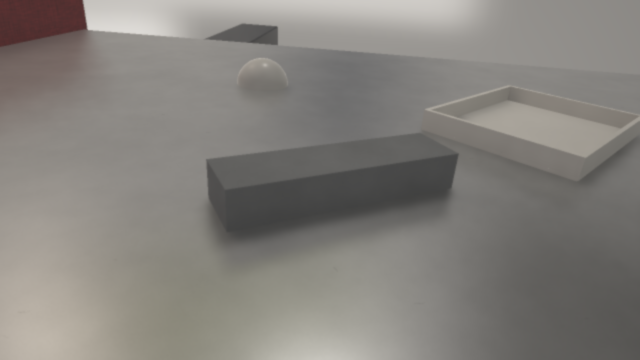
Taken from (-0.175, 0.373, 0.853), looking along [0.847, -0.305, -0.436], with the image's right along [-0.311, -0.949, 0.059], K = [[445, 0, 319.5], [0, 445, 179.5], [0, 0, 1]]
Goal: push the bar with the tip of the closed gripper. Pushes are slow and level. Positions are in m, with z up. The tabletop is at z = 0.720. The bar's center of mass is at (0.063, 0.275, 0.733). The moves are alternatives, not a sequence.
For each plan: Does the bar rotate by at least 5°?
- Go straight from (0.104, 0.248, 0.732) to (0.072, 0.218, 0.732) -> Yes.
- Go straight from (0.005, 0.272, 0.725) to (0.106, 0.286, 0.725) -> Yes.
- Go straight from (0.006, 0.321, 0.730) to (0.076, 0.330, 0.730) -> Yes.
